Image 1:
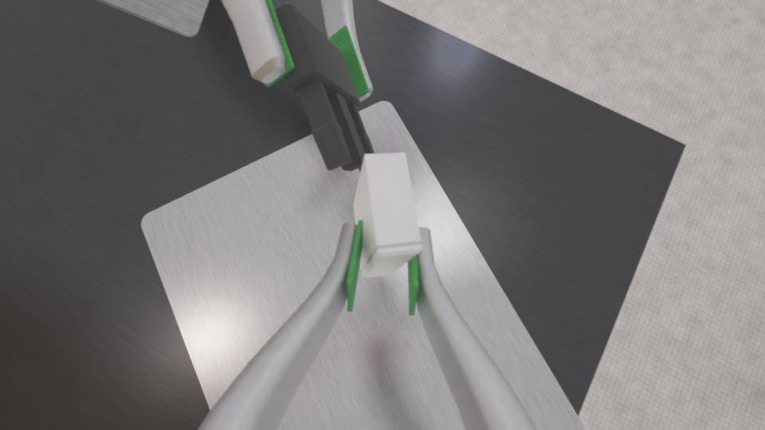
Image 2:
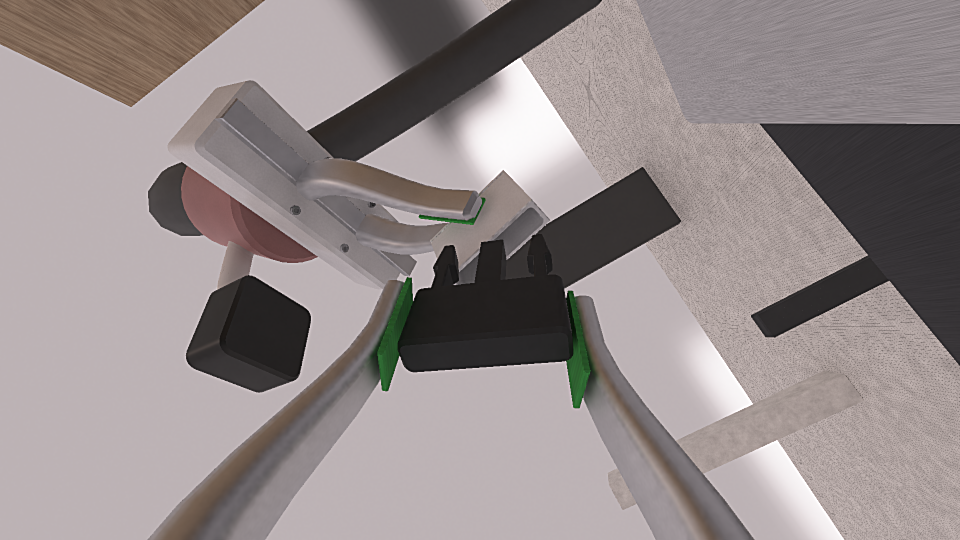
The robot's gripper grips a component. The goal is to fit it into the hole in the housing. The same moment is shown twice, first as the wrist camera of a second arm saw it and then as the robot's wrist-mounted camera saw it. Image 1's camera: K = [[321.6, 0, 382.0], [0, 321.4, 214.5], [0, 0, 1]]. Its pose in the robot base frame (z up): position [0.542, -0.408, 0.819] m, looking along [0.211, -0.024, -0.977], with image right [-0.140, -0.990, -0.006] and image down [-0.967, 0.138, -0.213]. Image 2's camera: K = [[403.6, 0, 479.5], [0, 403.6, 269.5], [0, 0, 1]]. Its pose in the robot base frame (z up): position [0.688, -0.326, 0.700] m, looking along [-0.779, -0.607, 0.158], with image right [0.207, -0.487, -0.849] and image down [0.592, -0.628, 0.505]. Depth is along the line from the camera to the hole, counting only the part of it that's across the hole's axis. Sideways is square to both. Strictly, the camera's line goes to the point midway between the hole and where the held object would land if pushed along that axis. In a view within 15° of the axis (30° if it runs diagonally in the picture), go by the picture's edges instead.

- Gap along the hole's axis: 6 mm
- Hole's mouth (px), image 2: (498, 250)
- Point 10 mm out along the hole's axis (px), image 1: (371, 156)
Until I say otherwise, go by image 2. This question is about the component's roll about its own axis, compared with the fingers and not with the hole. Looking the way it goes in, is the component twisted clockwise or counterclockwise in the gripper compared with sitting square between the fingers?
It's twisted counterclockwise in the gripper.
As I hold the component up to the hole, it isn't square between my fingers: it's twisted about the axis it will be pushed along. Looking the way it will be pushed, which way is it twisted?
Counterclockwise
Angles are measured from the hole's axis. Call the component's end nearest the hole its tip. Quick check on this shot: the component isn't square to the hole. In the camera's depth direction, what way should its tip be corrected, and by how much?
Toward the camera, 13°
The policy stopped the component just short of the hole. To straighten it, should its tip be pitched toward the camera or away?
Its tip should be pitched toward the camera.
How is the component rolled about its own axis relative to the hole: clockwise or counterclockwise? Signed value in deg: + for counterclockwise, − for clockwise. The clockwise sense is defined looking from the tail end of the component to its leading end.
-31
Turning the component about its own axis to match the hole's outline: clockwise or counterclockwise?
Counterclockwise
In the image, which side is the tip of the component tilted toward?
Right
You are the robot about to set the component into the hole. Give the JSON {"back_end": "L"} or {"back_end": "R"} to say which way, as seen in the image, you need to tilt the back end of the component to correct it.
{"back_end": "R"}
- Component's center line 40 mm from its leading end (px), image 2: (485, 329)
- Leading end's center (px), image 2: (494, 250)
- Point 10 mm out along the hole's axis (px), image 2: (507, 266)
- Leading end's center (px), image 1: (356, 167)
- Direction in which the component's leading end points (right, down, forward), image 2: [0.08, -0.53, 0.85]
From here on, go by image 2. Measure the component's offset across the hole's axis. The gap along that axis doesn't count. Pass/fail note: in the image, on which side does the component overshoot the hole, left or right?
Left
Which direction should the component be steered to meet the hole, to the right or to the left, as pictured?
It should be steered to the right.
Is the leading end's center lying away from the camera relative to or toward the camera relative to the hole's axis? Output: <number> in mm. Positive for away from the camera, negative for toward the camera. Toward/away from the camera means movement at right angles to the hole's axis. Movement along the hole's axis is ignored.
-6
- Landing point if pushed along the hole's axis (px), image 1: (358, 183)
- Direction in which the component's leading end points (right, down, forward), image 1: [0.36, 0.93, 0.00]
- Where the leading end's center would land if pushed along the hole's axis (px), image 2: (488, 241)
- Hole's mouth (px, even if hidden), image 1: (375, 182)
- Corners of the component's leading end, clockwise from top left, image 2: (443, 245), (542, 233), (544, 254), (448, 265)
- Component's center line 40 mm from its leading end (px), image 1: (315, 59)
